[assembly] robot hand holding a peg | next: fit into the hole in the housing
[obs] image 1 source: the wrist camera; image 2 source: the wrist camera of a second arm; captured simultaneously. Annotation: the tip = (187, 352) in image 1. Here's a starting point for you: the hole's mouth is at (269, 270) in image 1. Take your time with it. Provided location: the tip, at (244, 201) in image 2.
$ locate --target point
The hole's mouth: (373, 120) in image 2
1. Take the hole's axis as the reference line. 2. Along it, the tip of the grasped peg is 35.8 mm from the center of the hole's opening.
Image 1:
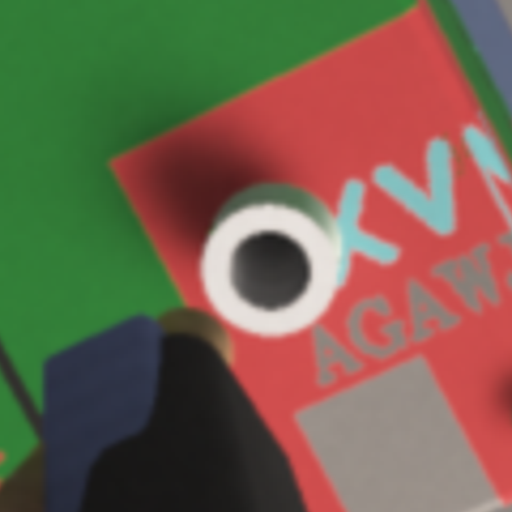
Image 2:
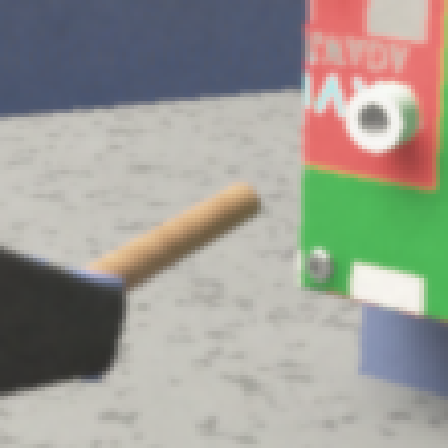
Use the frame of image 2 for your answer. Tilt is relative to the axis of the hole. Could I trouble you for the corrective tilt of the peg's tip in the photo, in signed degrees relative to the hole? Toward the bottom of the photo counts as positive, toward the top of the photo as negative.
+7°
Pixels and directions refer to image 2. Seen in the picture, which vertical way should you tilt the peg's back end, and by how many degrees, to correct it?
Up, 7°
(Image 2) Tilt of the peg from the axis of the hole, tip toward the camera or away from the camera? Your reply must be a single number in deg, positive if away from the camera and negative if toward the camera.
-4
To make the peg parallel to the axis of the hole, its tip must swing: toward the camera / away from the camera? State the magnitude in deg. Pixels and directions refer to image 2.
Away, 4°
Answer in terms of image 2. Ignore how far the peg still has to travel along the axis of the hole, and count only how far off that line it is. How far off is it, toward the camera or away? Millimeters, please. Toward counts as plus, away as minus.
-3 mm
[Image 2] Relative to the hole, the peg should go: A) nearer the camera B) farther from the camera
A
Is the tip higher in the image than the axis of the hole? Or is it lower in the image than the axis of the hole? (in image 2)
Lower
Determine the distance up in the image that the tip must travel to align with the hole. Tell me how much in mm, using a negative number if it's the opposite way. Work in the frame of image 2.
5
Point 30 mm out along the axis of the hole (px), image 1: (237, 401)
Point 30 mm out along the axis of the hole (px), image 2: (269, 155)
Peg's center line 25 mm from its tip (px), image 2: (133, 265)
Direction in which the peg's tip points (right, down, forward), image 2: [0.51, -0.30, 0.81]
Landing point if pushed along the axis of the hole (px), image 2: (371, 154)
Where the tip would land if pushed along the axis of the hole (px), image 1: (234, 204)
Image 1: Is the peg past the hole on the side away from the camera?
No
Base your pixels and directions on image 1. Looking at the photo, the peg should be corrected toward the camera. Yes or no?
No
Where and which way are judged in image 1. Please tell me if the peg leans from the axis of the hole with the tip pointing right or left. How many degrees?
Hard to tell from this view: somewhere between 21° left and 25° right. I'd look again from closer, or from another side.
